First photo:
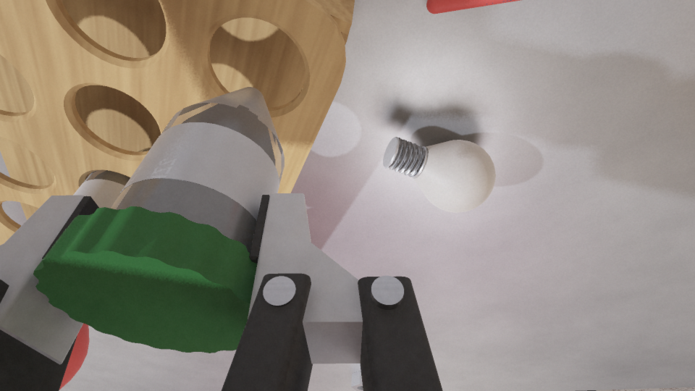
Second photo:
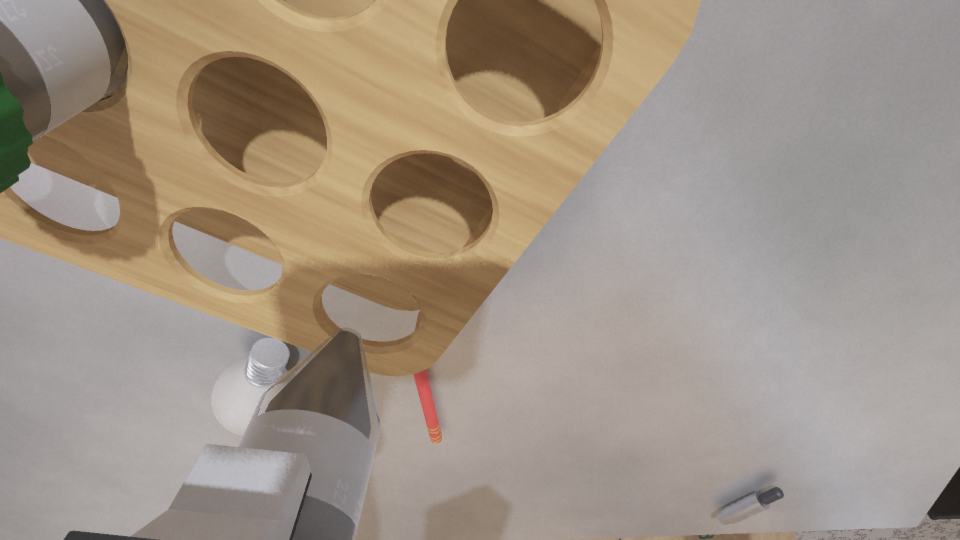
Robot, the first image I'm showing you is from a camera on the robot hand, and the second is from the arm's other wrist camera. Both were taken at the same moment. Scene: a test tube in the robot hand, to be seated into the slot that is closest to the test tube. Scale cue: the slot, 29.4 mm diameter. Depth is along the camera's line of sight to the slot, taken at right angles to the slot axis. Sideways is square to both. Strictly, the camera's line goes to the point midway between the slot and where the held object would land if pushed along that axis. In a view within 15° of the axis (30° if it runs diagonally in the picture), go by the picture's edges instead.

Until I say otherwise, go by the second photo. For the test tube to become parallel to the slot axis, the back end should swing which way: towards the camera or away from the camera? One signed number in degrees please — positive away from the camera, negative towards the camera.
0
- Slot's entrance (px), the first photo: (255, 71)
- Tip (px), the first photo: (251, 97)
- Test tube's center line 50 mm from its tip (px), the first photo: (190, 234)
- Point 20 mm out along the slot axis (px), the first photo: (237, 108)
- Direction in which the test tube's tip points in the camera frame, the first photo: [0.07, -0.73, 0.68]
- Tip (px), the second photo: (348, 336)
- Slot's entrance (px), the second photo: (369, 316)
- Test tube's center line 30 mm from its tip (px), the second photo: (314, 435)
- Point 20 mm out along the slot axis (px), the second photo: (352, 373)
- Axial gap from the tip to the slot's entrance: 7.9 mm
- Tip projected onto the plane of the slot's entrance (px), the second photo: (355, 315)
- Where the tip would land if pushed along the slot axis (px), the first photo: (258, 84)

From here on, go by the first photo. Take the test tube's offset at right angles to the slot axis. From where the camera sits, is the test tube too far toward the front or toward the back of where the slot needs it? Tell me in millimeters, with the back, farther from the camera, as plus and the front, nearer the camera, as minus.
+3.5 mm
